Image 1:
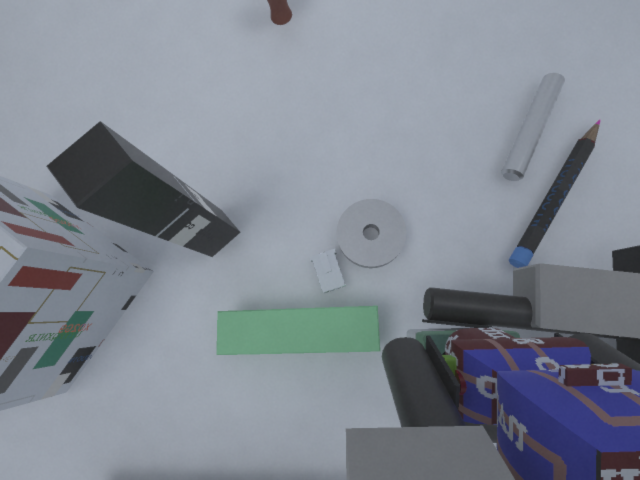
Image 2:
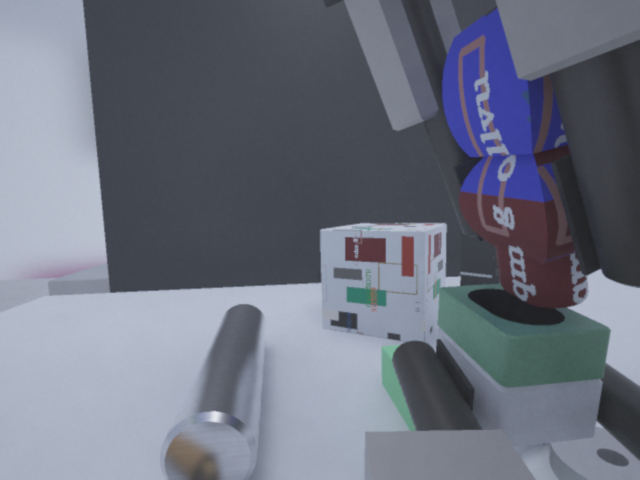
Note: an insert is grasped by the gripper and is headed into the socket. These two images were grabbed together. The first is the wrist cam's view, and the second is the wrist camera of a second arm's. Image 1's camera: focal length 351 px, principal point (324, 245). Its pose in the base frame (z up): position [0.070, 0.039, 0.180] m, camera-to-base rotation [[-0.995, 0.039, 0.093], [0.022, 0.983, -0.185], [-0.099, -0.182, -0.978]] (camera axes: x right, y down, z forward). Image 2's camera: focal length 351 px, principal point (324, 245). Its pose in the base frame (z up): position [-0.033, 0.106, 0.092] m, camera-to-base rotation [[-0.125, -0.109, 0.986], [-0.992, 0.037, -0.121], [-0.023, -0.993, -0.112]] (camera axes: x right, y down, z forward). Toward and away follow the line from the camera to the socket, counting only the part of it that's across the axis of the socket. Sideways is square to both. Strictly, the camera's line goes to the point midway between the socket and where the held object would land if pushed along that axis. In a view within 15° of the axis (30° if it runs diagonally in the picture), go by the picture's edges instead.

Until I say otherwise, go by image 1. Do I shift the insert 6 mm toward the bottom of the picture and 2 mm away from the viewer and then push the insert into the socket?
No. Tilt the insert's tail end 12° toward the top of the picture and 5° toward the viewer, pivoting on its tip. Then make that move, and push it straight in.
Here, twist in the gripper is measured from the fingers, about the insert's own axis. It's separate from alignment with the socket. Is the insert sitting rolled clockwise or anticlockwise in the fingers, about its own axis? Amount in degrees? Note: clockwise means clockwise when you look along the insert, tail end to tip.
0°
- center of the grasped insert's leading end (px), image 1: (477, 347)
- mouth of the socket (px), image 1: (475, 370)
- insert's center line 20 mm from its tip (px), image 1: (516, 377)
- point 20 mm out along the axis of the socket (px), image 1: (511, 384)
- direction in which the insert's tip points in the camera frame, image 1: [-0.02, -0.05, 1.00]
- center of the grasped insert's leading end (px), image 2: (540, 290)
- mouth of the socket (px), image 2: (511, 304)
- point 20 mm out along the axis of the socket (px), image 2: (520, 213)
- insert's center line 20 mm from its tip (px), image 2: (531, 201)
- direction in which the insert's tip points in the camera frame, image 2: [0.24, 0.94, 0.24]
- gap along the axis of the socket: 3 mm
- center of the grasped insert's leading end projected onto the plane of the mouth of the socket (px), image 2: (539, 302)
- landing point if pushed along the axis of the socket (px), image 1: (473, 346)
